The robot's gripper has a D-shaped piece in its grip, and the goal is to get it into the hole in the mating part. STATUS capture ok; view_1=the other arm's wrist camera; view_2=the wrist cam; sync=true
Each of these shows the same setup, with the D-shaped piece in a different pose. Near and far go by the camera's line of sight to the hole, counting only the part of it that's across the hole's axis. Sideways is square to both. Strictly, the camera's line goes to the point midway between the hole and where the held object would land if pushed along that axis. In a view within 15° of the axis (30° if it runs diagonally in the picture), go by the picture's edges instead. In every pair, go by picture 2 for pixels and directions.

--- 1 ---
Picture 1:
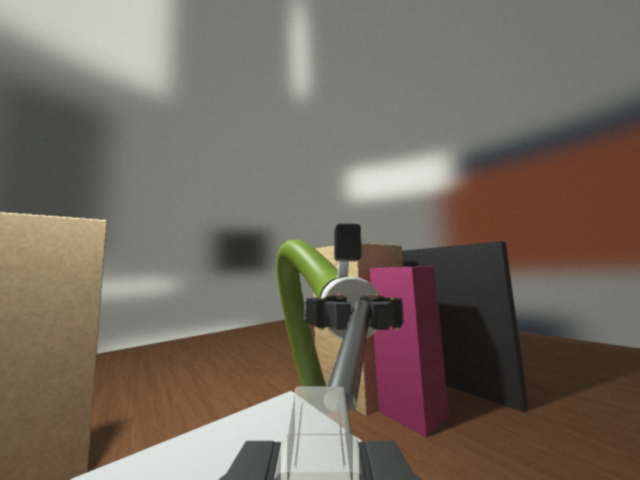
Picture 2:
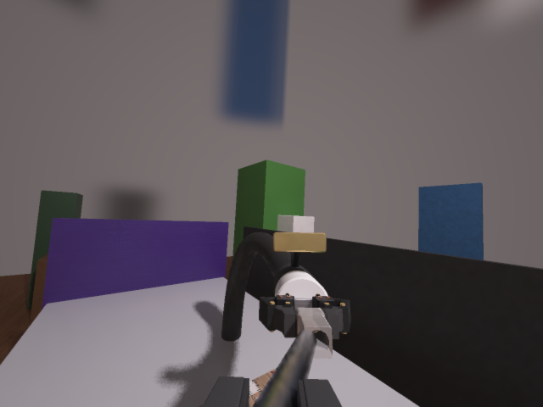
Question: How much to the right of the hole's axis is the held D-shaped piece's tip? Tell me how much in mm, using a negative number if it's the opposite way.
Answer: -7.1
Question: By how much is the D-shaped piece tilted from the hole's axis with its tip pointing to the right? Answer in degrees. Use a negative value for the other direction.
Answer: 11
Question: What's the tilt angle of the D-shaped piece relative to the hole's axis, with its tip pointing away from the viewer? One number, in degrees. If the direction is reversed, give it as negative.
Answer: 14
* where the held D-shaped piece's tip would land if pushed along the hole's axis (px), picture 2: (306, 339)

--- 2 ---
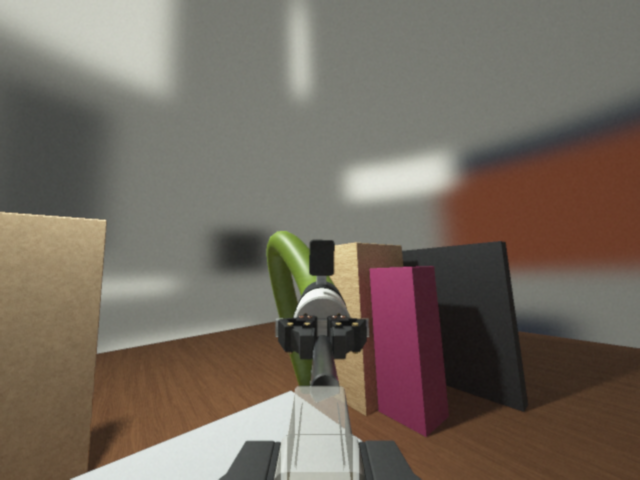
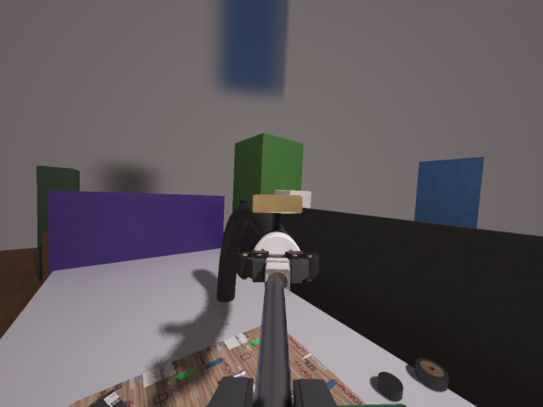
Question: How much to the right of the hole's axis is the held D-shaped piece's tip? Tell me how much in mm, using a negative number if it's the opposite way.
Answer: -2.3
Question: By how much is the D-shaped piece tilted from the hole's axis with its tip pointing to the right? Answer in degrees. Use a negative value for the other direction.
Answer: 0
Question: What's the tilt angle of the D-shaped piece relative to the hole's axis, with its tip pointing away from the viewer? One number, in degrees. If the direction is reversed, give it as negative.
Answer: -12
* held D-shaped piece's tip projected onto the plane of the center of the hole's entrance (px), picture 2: (274, 280)

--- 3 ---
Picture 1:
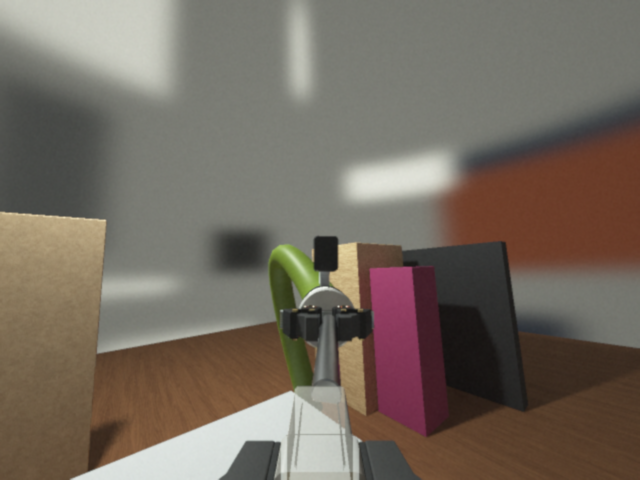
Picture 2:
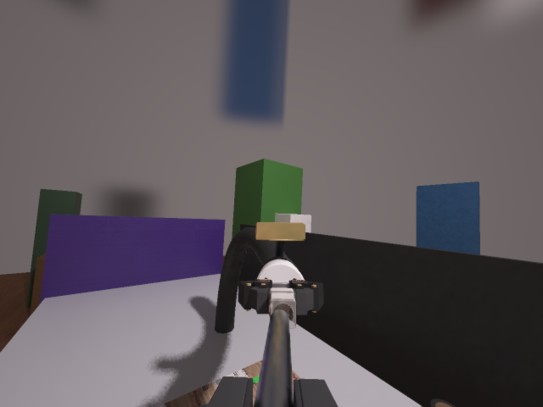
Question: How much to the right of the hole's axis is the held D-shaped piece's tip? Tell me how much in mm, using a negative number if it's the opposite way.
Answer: -2.9
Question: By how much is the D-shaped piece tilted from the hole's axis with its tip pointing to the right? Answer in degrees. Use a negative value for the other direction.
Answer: 3
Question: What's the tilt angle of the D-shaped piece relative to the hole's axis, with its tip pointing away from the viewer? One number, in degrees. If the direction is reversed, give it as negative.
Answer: 0
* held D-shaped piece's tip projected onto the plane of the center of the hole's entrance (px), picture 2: (279, 314)
